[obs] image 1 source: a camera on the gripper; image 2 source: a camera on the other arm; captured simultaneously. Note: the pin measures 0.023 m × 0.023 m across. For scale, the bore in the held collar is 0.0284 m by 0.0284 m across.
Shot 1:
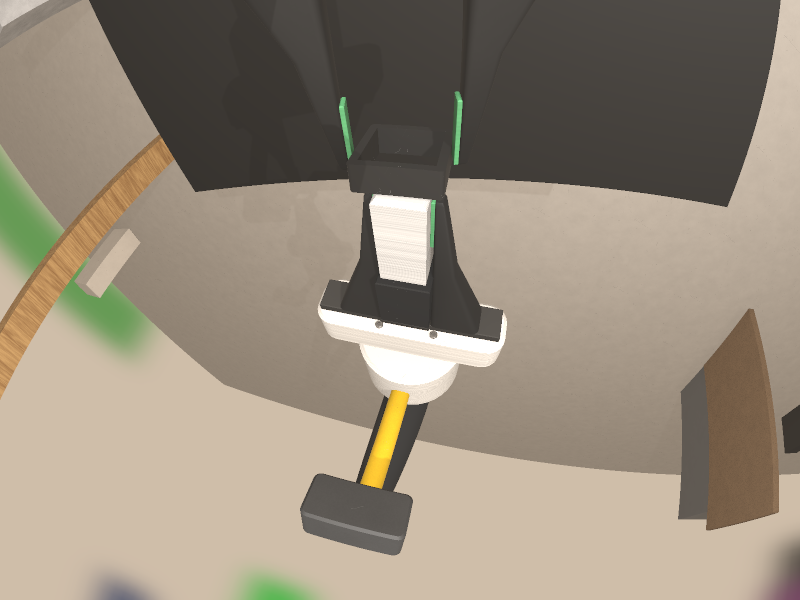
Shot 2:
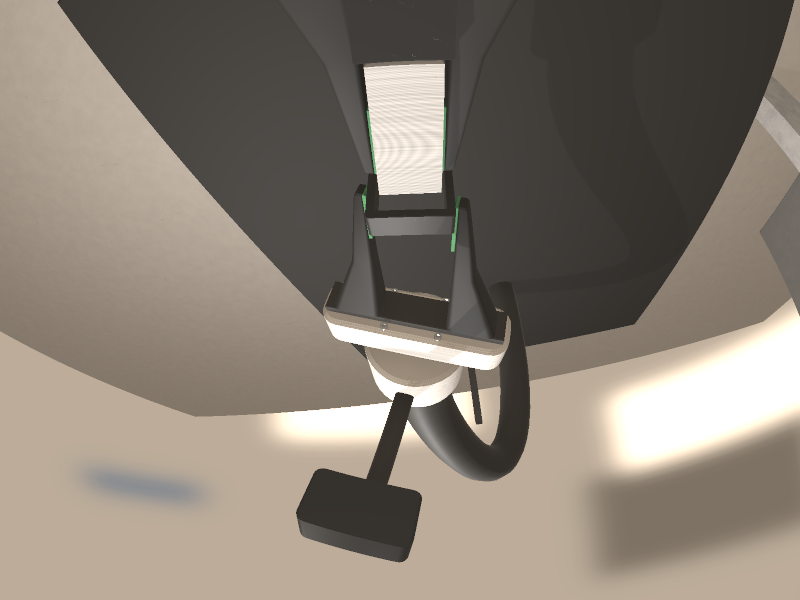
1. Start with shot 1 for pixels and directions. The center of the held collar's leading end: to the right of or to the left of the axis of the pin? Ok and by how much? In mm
Right, 0.6 mm
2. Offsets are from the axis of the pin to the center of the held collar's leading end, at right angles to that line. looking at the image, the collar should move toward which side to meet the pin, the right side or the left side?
the left side
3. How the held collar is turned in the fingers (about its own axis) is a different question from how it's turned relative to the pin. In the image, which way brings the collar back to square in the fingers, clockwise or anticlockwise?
anticlockwise
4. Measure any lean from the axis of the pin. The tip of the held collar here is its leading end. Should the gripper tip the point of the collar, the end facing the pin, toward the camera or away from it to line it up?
Away from it
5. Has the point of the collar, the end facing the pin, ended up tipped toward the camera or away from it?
Toward the camera
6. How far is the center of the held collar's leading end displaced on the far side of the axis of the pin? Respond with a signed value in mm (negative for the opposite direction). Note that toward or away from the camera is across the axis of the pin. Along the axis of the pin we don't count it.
2.7
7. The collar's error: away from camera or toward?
Away from the camera.
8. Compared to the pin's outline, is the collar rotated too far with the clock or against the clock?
against
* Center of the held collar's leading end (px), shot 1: (404, 171)
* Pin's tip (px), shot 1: (404, 185)
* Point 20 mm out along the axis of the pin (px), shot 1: (401, 144)
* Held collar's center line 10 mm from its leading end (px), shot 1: (404, 149)
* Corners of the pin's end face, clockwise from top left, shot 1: (387, 168), (431, 173), (422, 204), (374, 197)
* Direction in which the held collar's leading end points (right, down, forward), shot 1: [0.03, 0.63, 0.78]
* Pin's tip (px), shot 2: (409, 178)
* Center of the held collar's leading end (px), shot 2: (410, 182)
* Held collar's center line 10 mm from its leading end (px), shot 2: (411, 198)
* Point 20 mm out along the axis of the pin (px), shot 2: (411, 213)
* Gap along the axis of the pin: 4.8 mm
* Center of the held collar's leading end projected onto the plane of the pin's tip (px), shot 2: (409, 173)
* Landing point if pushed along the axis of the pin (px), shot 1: (405, 180)
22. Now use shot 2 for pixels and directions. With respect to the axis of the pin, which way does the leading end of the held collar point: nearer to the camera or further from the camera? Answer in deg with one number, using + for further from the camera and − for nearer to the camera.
-7.6
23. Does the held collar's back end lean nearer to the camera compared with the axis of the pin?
No
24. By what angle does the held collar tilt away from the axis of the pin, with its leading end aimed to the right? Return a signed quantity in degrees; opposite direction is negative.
-0.9
